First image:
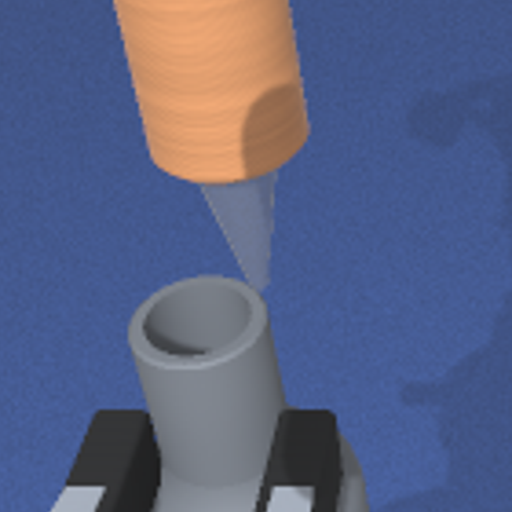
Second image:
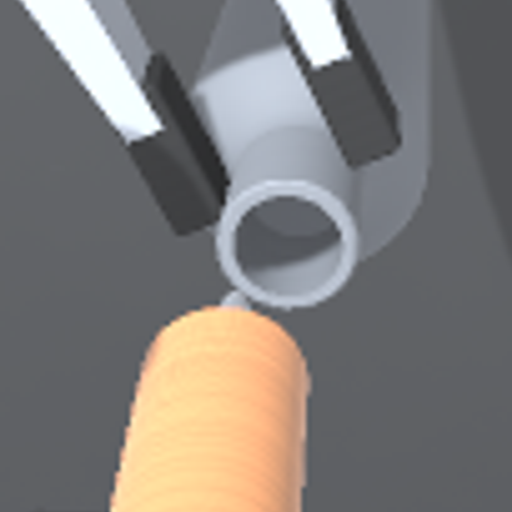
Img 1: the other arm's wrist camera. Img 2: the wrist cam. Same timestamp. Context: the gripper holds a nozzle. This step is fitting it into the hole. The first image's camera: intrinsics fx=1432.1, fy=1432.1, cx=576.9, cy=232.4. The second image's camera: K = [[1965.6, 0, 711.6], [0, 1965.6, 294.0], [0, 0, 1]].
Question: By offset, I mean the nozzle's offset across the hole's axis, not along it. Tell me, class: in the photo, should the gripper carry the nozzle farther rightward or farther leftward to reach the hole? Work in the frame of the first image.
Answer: It should carry it farther leftward.
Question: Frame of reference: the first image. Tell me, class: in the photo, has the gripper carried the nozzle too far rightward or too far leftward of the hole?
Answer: It has carried it too far rightward.
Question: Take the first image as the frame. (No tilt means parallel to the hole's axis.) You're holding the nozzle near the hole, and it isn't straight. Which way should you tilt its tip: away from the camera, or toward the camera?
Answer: away
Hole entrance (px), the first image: [197, 318]
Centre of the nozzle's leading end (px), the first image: [259, 285]
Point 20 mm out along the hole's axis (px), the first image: [161, 171]
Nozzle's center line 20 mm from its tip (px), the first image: [228, 129]
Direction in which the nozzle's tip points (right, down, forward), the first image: [0.02, 0.80, 0.60]
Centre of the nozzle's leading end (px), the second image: [236, 298]
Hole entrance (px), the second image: [287, 246]
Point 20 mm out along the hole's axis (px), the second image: [274, 320]
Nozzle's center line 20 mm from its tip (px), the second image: [224, 385]
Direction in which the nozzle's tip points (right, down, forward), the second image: [-0.16, -0.42, 0.89]
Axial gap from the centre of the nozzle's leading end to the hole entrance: 0.0028 m
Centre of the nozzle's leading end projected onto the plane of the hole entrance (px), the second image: [239, 288]
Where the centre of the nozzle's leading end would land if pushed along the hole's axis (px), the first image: [263, 304]
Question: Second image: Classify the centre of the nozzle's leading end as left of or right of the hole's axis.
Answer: Left
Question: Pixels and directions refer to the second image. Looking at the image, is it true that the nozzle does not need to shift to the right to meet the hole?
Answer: No
